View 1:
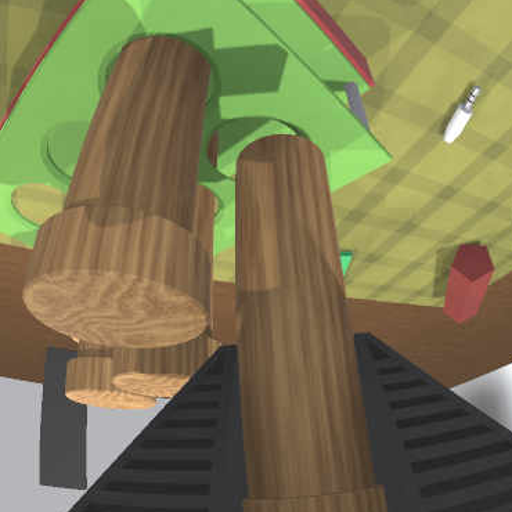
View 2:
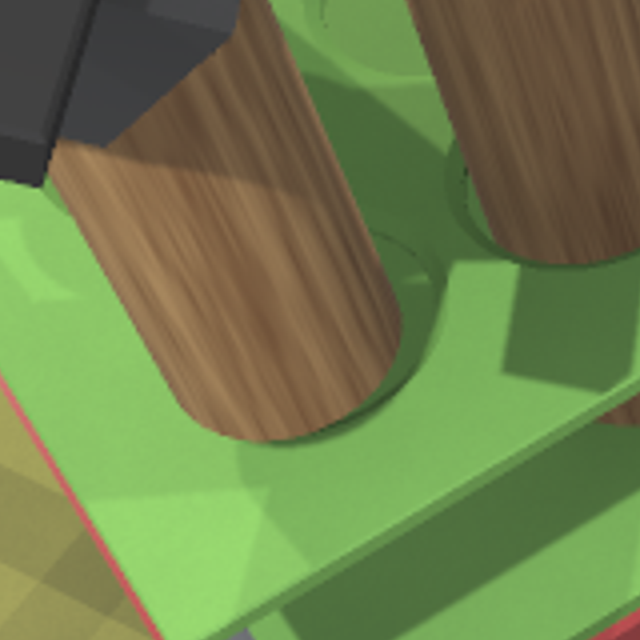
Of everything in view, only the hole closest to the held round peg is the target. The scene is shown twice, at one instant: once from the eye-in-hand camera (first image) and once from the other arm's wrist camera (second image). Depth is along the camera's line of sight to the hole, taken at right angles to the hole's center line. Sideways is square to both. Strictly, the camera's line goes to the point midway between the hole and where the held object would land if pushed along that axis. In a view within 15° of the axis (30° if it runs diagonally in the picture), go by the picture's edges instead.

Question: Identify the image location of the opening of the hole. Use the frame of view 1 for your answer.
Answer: [254, 156]
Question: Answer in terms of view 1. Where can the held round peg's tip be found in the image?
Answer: [280, 161]
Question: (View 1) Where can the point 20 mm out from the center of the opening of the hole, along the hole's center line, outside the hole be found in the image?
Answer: [255, 209]
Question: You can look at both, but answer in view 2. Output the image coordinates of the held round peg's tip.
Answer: [289, 353]
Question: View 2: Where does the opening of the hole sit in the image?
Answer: [304, 316]
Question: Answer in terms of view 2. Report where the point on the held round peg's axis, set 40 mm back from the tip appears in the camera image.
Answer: [173, 119]
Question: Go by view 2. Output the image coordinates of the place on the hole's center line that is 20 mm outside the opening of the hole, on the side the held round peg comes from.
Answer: [252, 207]
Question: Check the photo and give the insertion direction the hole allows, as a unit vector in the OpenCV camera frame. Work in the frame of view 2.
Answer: [0.08, 0.57, 0.82]
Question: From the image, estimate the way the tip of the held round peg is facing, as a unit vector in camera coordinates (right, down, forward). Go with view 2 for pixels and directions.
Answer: [0.08, 0.57, 0.82]
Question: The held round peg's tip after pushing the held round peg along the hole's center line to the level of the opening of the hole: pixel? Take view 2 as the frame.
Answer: [299, 372]
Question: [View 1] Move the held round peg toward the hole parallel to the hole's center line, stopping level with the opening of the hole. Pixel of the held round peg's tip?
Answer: [279, 152]
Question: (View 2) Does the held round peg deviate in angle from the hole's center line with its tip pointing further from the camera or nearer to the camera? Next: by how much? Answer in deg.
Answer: 0 deg
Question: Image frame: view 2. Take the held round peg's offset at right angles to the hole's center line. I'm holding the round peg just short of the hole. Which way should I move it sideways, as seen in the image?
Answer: Right.
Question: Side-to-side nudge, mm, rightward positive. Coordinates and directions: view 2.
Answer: 3 mm
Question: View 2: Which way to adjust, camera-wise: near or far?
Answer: Far.
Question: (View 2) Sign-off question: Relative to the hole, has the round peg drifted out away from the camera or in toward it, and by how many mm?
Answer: In toward the camera, 7 mm
